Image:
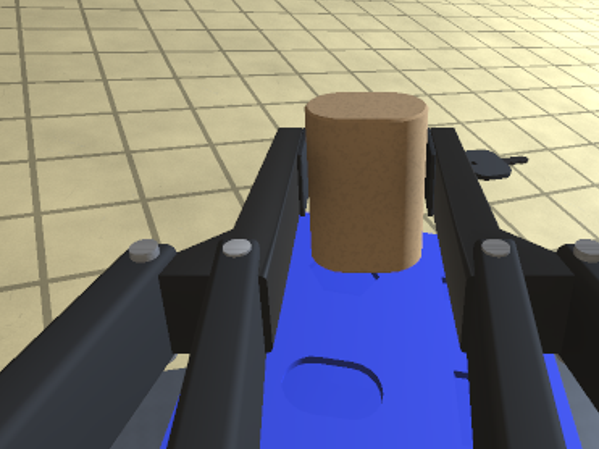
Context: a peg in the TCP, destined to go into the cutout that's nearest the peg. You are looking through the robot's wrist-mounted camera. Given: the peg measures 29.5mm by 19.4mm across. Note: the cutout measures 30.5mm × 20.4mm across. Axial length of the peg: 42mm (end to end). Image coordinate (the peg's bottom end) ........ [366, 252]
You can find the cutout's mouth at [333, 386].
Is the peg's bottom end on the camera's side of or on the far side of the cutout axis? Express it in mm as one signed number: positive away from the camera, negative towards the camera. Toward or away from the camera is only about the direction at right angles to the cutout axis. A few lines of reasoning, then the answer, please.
Bottom at [366, 252], cutout at [333, 386]
Gap along the axis ≈ 47.2 mm
Pushed straight in, it lands at [338, 370]
Its miss has a component of 17.3 px away from the camera
Scale that way ≈ 2.72 px/mm
Offset = 17.3 / 2.72 = 6.4 mm
=> 6.4

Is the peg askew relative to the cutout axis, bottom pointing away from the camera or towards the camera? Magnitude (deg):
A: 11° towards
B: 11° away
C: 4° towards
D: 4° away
C

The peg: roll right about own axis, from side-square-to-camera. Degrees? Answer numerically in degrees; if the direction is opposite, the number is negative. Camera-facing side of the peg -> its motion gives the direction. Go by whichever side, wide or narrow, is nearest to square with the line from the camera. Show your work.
Across its bottom, its midline runs from [314, 252] to [418, 252]
Square to the camera, that would run from [314, 252] to [418, 252]
So it's rolled about 0°
=> 0

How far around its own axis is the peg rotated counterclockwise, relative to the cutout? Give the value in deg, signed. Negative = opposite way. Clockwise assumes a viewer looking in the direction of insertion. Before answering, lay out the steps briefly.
Across its bottom, its midline runs from [314, 252] to [418, 252]
Matched to the cutout, that would run from [314, 251] to [418, 253]
So it's rolled about 2° counterclockwise
=> 2

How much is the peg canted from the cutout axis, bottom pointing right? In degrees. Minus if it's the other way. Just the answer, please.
11

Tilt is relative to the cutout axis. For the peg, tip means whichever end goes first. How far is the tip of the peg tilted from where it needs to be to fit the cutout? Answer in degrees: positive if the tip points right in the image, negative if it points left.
+11°
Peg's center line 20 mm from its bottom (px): [366, 186]
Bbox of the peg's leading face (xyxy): [314, 233, 419, 272]
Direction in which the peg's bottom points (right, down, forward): [0.00, 0.91, 0.43]
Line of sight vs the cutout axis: 39°
